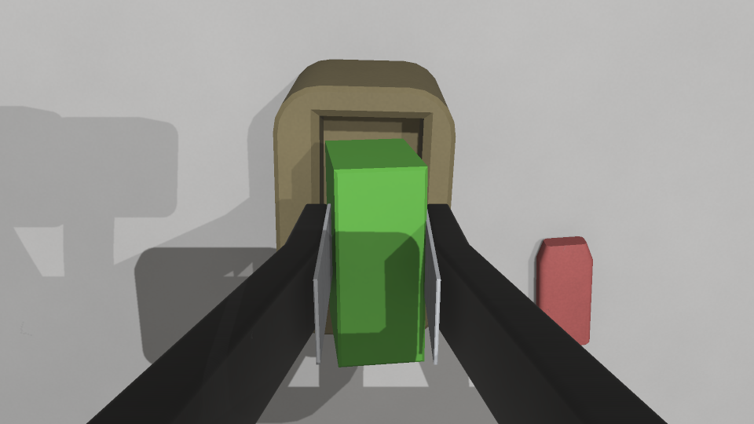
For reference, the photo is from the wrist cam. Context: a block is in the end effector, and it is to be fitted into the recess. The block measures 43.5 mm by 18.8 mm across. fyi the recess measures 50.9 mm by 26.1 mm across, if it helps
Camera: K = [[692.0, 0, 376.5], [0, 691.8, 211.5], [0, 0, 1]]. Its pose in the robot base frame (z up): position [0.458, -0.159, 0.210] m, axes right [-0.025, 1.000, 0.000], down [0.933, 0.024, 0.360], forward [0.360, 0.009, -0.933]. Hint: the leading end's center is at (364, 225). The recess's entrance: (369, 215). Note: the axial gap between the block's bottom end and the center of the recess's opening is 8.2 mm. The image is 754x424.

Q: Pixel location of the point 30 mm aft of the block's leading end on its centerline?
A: (381, 269)
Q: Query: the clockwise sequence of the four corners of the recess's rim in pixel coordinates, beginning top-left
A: (318, 117), (424, 120), (415, 302), (319, 300)
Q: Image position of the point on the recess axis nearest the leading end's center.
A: (369, 227)
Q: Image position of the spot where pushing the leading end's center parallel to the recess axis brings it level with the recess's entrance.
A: (365, 213)
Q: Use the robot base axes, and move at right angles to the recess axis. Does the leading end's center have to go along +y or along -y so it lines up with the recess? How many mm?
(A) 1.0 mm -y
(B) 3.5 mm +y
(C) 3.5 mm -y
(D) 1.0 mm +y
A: D
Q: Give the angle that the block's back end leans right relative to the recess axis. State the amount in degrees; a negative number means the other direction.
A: 7
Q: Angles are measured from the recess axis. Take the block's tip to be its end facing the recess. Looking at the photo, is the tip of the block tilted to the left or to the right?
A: To the left.
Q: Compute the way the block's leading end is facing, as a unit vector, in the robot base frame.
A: [0.08, -0.13, -0.99]
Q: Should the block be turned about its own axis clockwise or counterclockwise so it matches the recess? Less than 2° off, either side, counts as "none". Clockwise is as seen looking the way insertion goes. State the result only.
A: none
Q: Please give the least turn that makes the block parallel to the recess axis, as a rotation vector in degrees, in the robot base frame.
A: [7, 4, 0]
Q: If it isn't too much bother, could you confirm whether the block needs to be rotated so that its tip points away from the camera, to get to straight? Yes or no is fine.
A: No
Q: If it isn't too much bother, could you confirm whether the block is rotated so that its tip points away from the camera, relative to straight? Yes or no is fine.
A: Yes
